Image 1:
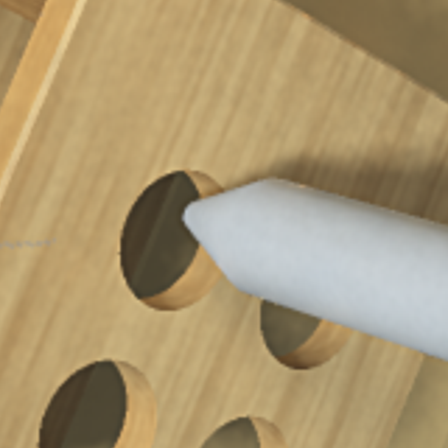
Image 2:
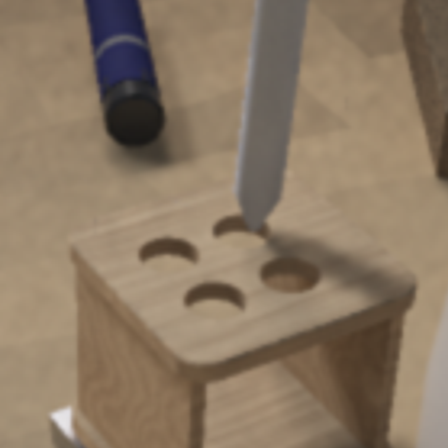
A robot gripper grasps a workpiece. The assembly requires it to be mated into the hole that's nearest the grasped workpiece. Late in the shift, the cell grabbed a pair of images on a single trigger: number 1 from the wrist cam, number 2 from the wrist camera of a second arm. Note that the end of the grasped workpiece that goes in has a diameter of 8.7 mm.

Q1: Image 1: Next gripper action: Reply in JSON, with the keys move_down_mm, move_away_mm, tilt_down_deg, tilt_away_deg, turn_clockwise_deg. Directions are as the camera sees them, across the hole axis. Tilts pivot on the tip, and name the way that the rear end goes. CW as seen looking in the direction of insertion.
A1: {"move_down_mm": 2.2, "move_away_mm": -0.5, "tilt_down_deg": 1, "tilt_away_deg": -3, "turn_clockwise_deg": 0}
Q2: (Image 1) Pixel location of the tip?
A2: (194, 215)
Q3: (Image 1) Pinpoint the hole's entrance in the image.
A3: (178, 240)
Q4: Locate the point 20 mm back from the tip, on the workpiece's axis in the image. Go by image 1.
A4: (384, 273)
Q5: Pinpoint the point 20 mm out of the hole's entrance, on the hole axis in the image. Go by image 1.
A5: (355, 303)
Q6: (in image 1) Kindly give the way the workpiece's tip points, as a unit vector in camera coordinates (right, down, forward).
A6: [-0.70, -0.23, 0.68]
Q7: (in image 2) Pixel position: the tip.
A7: (253, 228)
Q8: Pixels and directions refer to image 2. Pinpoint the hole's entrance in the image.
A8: (242, 231)
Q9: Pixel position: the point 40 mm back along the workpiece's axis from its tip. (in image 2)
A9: (278, 33)
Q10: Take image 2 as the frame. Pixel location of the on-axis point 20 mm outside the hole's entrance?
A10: (248, 136)
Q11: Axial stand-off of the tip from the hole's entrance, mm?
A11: 0.2 mm
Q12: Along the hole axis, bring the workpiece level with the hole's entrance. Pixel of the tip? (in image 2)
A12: (253, 228)
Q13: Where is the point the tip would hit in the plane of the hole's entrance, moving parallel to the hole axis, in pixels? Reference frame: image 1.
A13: (193, 214)
